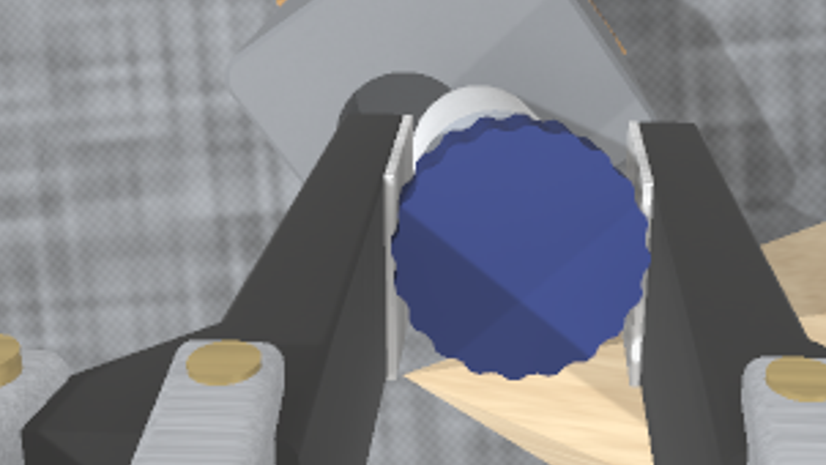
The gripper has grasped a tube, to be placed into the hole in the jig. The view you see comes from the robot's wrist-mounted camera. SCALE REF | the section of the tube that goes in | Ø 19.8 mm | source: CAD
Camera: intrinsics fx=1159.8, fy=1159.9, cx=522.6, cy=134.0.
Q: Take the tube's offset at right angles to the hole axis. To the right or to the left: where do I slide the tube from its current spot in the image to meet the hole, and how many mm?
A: To the left, 11 mm
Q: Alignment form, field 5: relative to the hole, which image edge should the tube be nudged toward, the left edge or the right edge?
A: Left edge
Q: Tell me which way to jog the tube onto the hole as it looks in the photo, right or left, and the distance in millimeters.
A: Left, 11 millimeters
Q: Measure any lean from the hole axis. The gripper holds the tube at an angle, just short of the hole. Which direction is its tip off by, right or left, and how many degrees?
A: Left, 3 degrees
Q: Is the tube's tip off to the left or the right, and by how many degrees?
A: The left, 3°
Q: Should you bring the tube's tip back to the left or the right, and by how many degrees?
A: The right, 3°
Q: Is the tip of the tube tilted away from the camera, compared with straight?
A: Yes
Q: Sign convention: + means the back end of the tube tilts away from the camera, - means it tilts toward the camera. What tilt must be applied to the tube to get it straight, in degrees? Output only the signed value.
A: +9
